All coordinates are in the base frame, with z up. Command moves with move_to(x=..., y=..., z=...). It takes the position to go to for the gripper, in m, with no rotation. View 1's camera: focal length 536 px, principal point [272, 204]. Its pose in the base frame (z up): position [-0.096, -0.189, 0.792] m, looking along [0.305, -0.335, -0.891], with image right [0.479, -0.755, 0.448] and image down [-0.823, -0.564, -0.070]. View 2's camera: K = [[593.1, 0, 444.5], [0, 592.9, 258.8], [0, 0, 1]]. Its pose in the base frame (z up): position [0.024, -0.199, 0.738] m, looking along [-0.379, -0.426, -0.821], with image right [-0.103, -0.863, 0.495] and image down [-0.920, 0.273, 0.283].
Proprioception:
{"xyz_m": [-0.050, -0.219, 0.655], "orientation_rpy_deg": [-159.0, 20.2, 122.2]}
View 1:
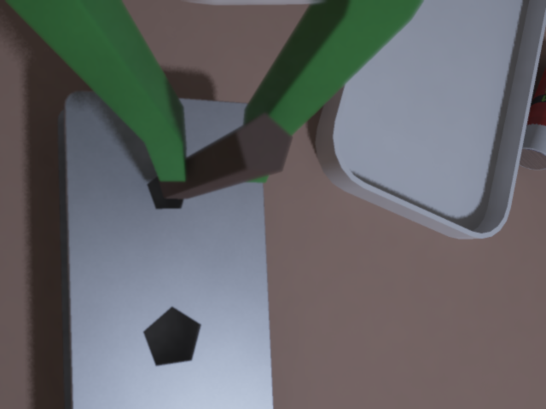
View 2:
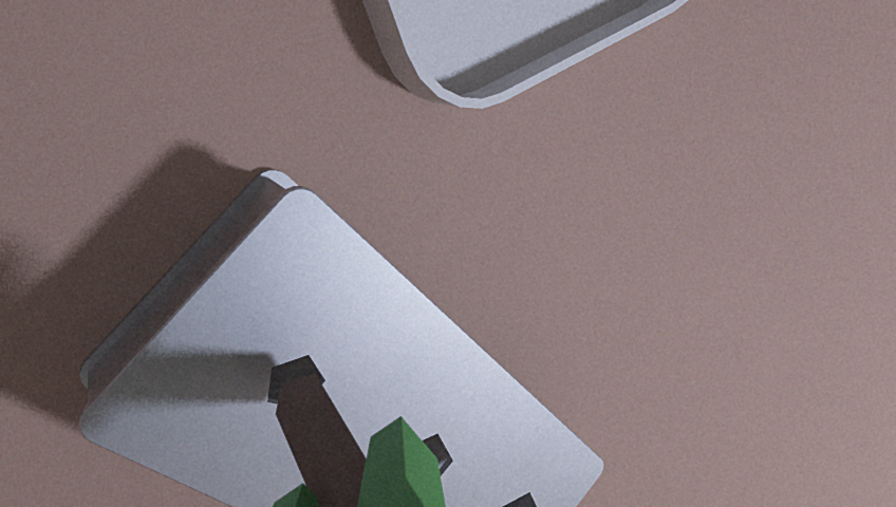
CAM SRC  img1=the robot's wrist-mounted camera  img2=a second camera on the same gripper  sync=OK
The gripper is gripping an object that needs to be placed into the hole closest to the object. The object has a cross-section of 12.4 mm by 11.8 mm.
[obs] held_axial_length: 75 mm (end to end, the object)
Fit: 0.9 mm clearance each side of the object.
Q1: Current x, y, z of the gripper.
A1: [-0.050, -0.219, 0.655]
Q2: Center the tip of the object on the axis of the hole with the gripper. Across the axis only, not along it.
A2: move_to(x=-0.052, y=-0.220, z=0.655)
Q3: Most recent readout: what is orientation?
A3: [-159.0, 20.2, 122.2]
